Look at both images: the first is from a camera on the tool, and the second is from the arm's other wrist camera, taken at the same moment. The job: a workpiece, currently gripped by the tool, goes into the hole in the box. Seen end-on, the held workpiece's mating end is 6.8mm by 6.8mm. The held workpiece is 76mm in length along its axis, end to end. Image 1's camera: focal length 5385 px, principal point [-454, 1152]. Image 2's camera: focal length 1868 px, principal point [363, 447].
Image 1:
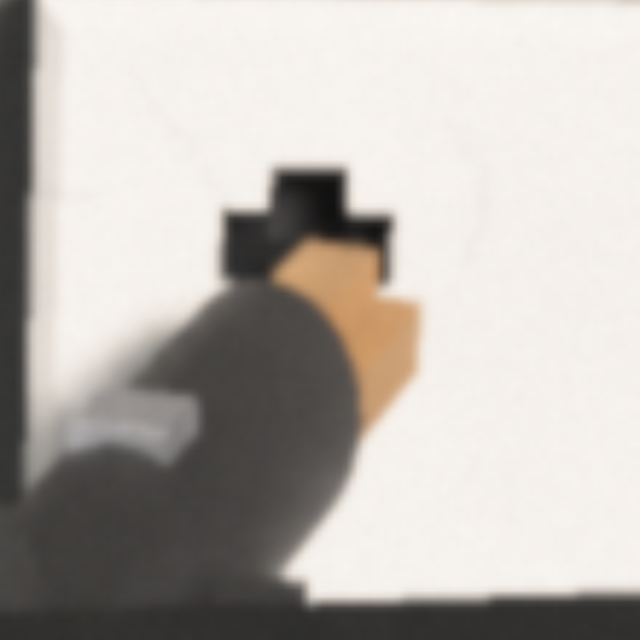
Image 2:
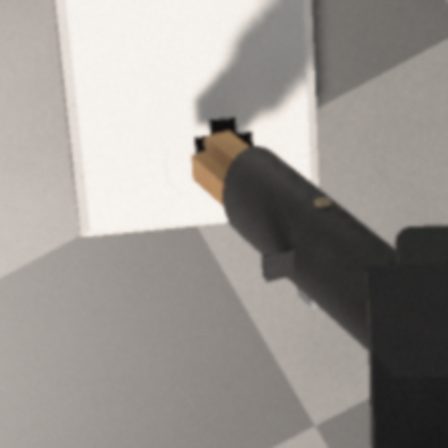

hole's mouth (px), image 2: [224, 146]
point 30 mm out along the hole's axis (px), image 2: [261, 250]
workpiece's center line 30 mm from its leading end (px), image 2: [334, 259]
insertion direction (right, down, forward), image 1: [0.14, -0.50, 0.85]
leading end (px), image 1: [340, 324]
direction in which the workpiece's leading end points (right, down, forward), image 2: [-0.46, -0.46, 0.76]
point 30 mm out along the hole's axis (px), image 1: [293, 542]

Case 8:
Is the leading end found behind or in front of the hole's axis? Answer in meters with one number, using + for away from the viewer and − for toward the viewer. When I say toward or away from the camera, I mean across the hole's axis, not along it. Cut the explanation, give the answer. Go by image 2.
-0.001
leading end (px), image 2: [217, 160]

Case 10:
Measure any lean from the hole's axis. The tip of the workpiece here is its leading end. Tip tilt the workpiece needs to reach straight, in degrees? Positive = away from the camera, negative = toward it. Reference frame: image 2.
+5°

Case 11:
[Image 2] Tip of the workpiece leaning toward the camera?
Yes
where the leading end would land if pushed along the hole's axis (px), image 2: [211, 141]
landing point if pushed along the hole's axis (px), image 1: [341, 268]
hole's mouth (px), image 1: [306, 247]

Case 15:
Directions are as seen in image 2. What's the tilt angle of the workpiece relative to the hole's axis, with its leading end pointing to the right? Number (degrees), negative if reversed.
-16
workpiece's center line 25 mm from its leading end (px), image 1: [141, 554]
